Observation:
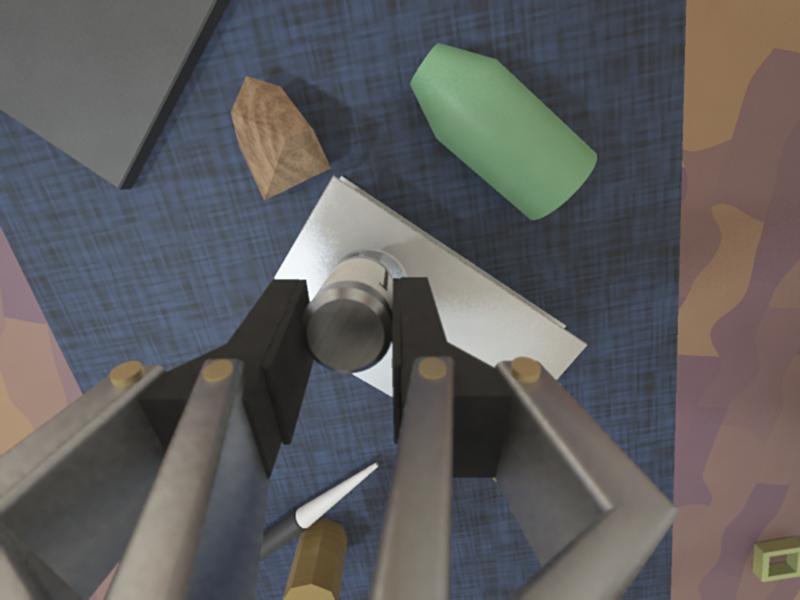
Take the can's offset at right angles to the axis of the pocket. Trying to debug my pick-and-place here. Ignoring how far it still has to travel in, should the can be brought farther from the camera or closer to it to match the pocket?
Farther
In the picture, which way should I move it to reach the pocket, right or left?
right
